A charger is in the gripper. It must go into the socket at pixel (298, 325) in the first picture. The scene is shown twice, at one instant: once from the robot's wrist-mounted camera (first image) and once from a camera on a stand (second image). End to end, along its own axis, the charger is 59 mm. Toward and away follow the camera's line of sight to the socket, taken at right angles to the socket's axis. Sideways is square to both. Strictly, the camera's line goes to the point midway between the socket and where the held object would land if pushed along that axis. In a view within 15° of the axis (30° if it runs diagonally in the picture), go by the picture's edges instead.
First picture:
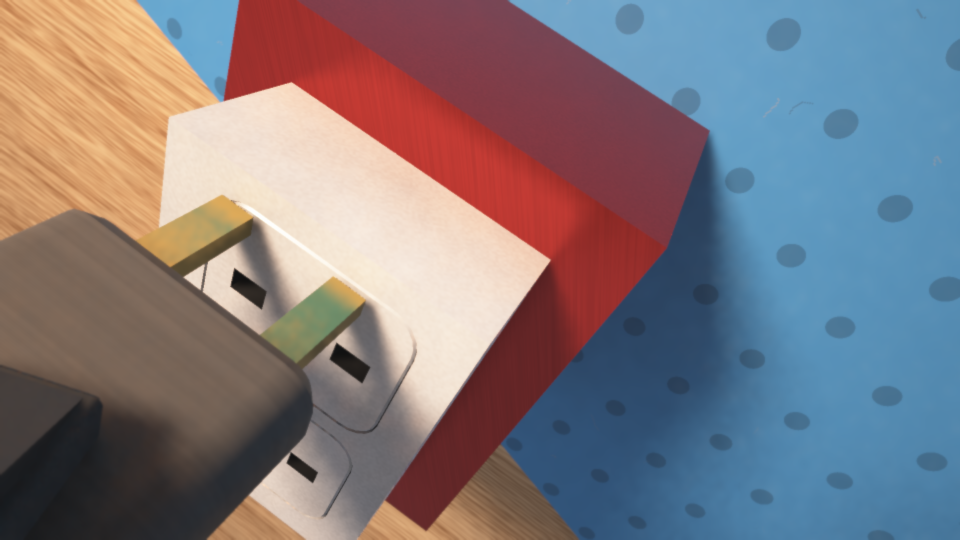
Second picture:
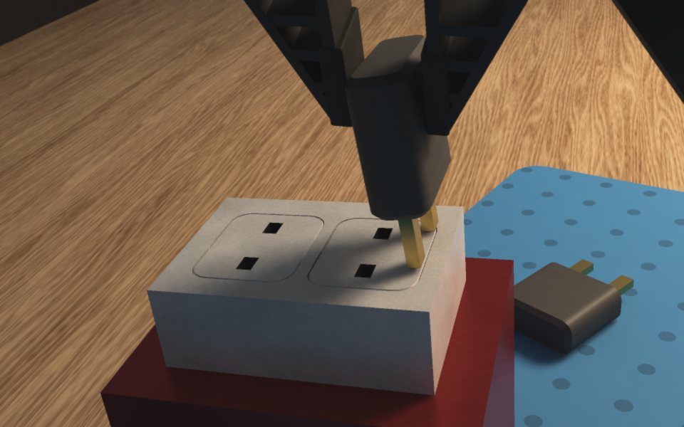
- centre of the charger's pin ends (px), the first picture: (293, 253)
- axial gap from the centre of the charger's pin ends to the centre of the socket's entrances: 1 mm
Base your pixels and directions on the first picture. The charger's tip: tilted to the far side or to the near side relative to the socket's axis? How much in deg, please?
near side, 6°
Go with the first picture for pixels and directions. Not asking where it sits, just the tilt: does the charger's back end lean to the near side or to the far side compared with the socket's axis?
far side
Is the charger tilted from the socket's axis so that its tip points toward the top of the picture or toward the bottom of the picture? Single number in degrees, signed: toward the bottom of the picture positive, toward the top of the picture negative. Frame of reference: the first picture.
-2
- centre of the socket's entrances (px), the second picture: (374, 251)
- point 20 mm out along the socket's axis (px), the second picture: (368, 191)
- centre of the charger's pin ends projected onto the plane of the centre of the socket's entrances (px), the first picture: (295, 252)
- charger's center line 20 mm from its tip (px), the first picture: (187, 328)
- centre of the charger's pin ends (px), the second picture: (423, 245)
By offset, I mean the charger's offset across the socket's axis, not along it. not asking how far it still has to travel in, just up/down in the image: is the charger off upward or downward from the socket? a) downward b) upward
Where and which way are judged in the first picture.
b
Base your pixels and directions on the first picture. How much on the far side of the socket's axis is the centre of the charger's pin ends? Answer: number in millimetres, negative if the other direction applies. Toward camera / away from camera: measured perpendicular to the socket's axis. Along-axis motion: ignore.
-11
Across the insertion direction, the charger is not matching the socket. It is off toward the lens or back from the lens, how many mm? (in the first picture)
Toward the lens, 11 mm.
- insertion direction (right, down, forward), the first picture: [0.41, -0.46, 0.79]
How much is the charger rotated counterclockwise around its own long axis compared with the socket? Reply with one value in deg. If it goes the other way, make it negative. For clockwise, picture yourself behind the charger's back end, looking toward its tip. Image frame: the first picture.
0
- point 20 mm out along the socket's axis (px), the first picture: (206, 398)
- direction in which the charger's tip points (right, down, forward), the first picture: [0.46, -0.53, 0.71]
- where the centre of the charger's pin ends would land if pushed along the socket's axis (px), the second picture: (424, 246)
